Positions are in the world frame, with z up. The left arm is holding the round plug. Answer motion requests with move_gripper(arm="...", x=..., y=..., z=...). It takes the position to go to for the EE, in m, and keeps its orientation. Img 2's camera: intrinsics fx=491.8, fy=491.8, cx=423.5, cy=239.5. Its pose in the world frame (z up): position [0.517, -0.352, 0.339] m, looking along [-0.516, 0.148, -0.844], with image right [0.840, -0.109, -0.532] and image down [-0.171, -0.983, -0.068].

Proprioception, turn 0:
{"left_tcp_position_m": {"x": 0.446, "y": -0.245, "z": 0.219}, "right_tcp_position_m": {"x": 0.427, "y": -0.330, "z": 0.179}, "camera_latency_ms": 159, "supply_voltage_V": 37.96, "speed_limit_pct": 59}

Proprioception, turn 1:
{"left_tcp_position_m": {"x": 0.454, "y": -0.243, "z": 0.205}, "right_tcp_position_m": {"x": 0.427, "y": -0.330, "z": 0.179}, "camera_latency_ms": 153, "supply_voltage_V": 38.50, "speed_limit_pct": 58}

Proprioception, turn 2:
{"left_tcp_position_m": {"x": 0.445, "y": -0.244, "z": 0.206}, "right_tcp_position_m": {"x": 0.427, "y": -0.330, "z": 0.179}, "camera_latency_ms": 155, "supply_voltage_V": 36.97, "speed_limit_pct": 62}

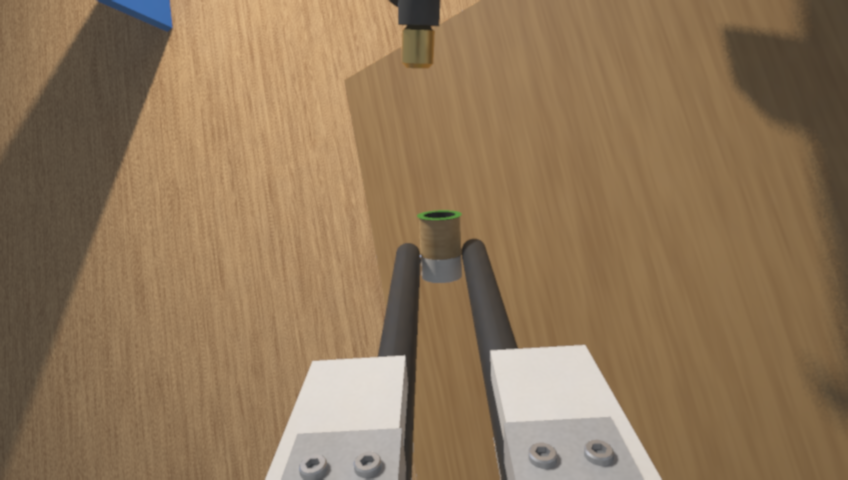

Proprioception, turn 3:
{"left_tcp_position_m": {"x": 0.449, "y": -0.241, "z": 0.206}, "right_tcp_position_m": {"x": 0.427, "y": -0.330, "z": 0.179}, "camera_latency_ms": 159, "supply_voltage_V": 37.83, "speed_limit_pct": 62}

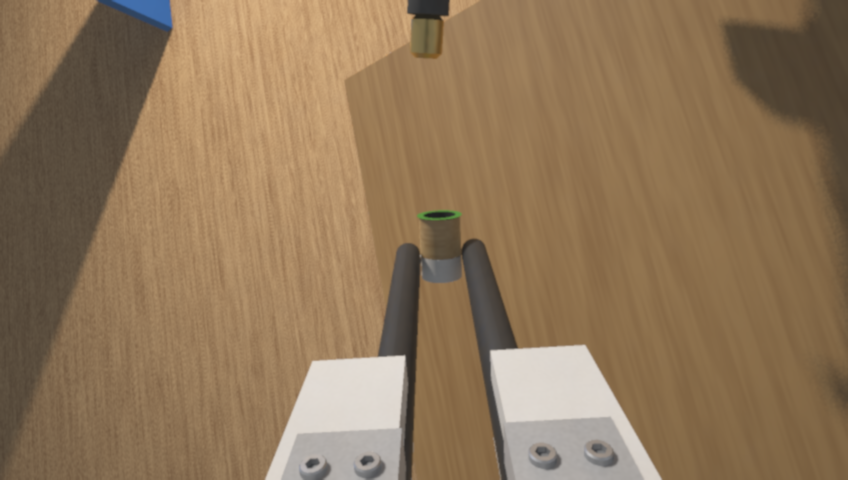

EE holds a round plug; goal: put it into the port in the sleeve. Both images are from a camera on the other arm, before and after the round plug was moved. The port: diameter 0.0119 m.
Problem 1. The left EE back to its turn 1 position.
move_gripper(arm="left", x=0.454, y=-0.243, z=0.205)
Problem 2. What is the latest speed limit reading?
62%
